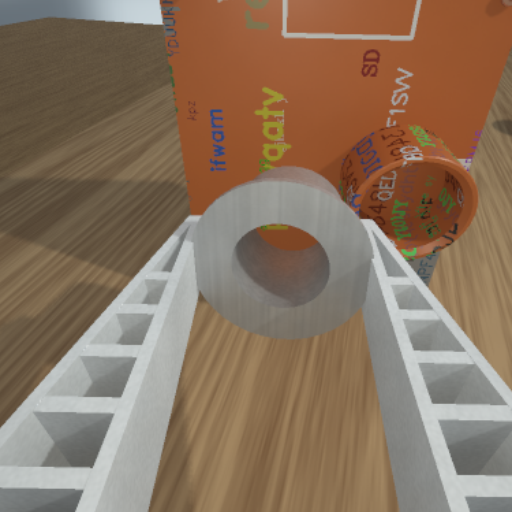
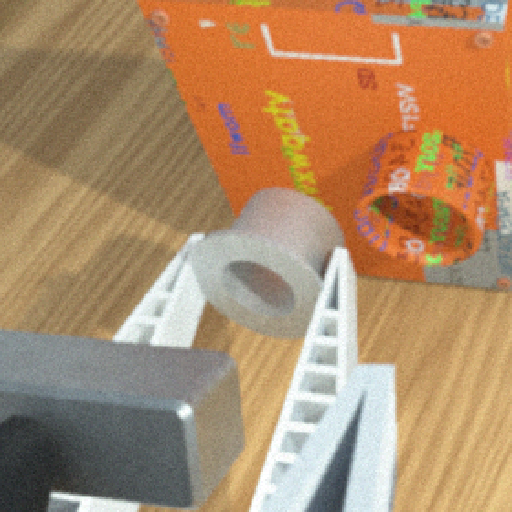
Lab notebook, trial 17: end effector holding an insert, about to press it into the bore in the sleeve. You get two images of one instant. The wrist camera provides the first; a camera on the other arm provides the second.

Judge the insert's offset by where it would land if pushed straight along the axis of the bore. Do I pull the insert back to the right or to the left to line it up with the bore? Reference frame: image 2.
right
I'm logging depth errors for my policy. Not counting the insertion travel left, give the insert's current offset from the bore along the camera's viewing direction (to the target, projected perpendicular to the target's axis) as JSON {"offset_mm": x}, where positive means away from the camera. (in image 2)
{"offset_mm": 12.1}
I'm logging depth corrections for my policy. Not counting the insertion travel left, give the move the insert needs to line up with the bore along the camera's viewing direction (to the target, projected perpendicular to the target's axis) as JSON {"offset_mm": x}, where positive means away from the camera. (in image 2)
{"offset_mm": -12.1}
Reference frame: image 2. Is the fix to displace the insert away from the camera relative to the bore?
No
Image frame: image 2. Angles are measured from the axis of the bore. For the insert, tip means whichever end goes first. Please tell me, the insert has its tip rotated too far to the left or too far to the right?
Too far to the right.
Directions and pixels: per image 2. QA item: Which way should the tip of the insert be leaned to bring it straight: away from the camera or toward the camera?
The tip should be leaned 7° toward the camera.
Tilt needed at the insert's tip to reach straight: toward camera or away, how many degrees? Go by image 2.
Toward, 7°
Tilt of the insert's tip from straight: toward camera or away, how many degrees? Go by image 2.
Away, 7°
